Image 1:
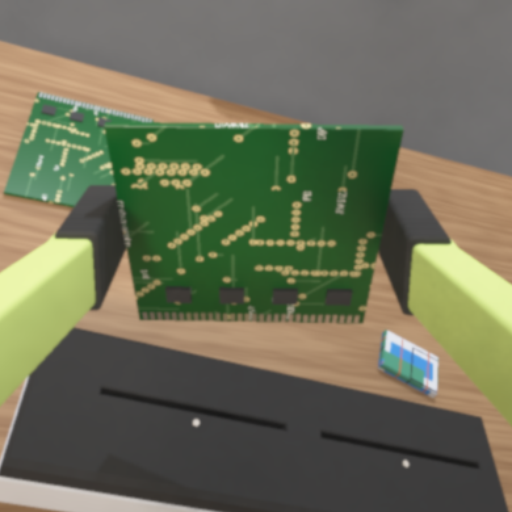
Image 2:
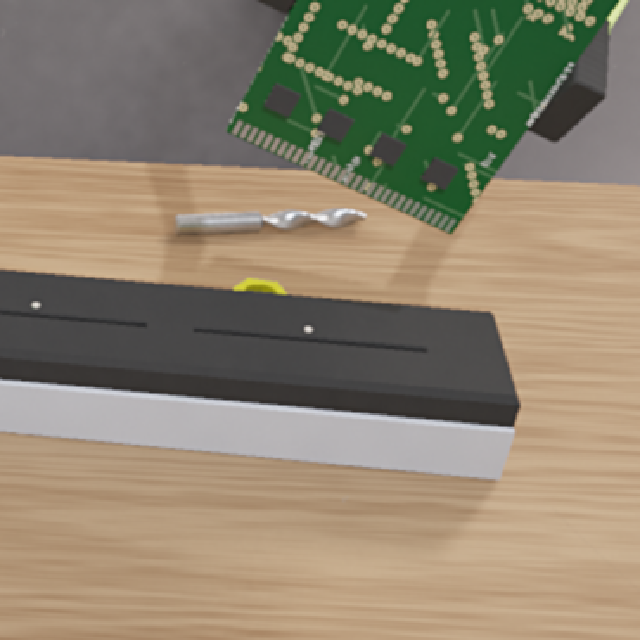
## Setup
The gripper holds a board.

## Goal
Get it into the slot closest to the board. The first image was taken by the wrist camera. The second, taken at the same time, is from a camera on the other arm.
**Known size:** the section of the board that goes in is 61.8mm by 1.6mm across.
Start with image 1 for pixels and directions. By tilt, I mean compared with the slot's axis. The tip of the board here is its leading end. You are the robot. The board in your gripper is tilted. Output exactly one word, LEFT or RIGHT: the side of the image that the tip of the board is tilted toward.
RIGHT

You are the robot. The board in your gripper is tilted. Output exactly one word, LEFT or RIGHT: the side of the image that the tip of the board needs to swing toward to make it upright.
LEFT

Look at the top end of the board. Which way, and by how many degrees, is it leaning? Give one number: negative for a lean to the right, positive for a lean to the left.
+21.1°

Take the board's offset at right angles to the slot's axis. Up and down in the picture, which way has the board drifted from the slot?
Up
